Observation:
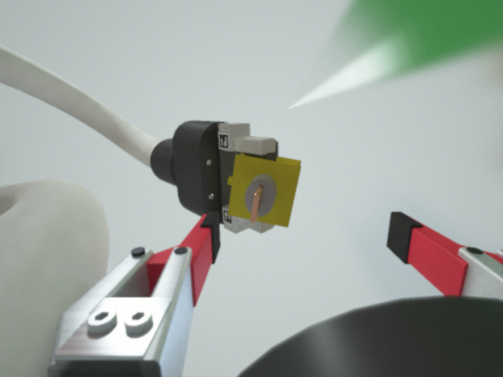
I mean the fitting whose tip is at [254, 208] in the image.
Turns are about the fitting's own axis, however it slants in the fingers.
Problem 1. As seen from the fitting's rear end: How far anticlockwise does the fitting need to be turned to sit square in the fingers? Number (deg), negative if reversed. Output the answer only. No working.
-9
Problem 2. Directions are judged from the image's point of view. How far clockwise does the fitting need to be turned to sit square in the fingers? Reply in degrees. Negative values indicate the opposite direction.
-9
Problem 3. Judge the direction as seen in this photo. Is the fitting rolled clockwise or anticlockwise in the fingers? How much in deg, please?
Clockwise, 9 deg
